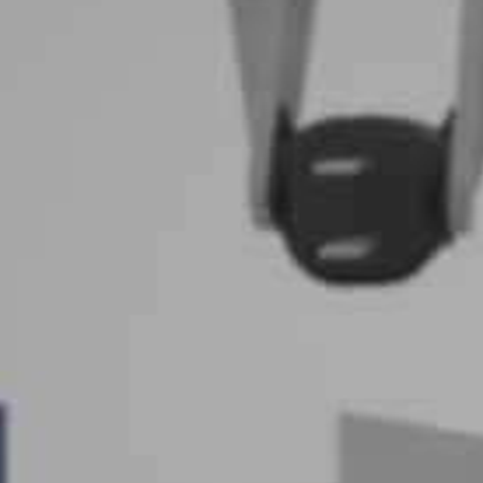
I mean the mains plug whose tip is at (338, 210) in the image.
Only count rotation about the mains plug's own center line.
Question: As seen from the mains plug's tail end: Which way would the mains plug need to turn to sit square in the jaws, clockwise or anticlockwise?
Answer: Anticlockwise
